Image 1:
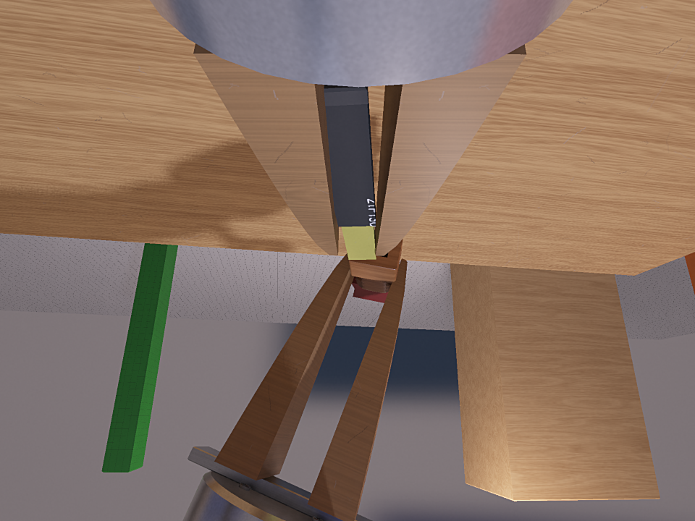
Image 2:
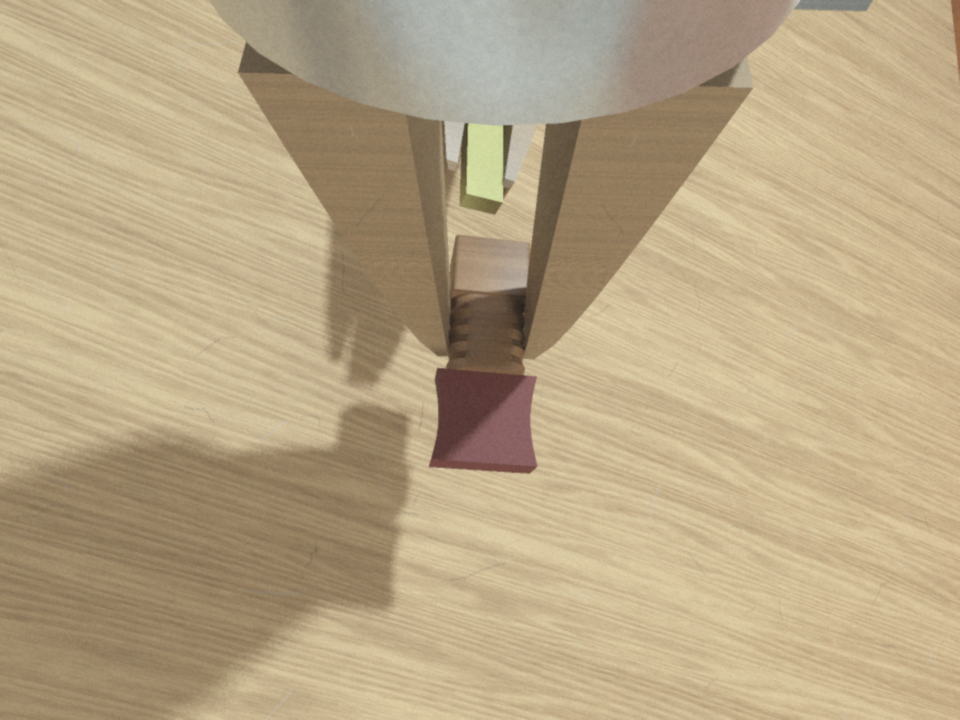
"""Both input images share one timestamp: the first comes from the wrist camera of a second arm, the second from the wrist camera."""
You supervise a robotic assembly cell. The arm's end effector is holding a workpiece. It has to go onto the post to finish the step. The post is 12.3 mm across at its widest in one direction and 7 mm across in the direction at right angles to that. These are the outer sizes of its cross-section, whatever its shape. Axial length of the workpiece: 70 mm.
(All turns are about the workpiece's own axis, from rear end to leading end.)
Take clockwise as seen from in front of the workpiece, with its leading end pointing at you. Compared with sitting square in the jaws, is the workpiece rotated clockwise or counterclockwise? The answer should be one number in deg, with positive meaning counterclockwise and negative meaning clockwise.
+8.2
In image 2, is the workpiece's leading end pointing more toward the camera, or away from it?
away
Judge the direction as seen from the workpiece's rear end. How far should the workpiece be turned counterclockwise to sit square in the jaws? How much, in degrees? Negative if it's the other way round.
+8.2
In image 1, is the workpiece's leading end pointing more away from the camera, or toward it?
toward
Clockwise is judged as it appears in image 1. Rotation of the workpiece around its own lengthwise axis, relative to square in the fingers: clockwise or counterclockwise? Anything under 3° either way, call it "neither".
counterclockwise
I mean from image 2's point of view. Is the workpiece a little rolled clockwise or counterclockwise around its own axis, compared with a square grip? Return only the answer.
clockwise
